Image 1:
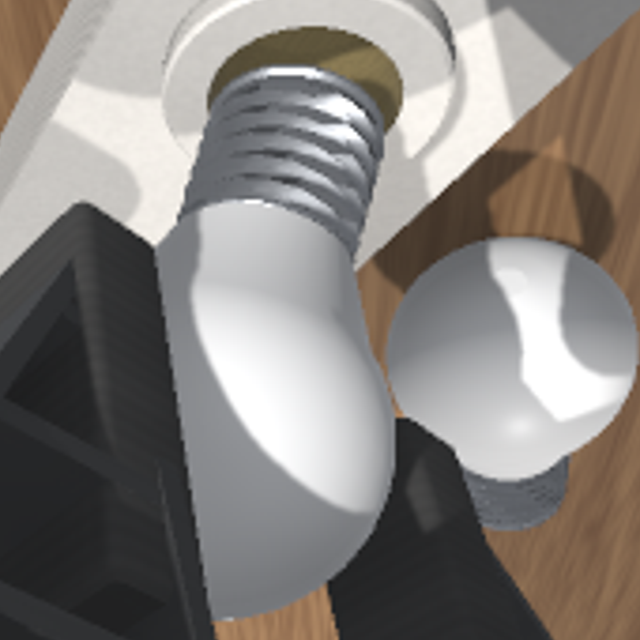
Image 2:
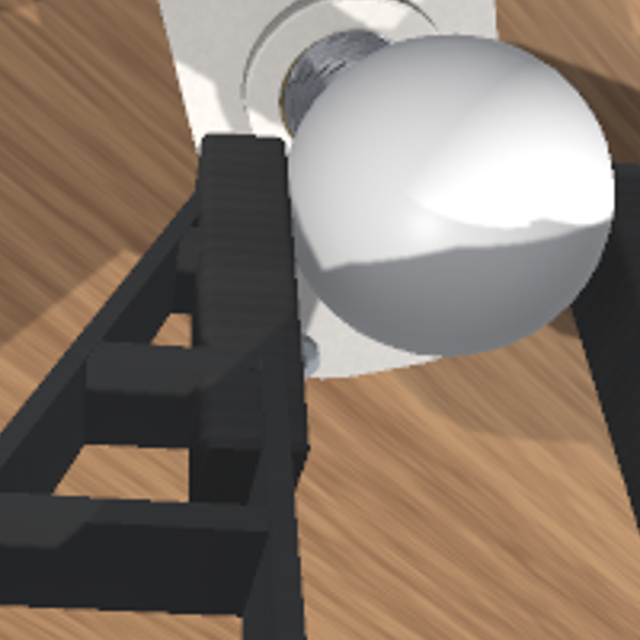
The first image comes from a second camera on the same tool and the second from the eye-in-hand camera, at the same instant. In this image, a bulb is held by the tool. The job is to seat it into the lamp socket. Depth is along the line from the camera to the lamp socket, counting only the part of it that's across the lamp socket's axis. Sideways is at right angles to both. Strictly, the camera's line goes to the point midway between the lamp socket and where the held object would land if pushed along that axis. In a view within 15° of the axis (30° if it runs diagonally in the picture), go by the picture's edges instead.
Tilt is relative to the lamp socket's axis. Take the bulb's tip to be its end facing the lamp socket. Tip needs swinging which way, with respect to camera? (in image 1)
Away from the camera.
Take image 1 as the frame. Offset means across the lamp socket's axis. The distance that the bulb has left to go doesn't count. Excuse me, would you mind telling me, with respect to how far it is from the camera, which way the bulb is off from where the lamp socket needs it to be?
Too far from the camera
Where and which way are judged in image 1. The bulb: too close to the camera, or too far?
Too far
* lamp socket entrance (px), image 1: [303, 102]
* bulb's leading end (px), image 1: [297, 123]
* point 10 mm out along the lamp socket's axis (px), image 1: [297, 198]
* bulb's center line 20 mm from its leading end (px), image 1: [239, 330]
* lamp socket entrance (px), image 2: [349, 99]
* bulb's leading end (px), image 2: [347, 94]
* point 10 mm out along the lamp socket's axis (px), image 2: [364, 140]
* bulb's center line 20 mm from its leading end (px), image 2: [405, 157]
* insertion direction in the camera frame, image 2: [-0.02, -0.54, 0.84]
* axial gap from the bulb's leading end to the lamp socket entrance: 1 mm
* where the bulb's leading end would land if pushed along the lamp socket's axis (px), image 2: [346, 90]
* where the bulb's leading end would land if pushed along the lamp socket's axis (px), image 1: [298, 112]
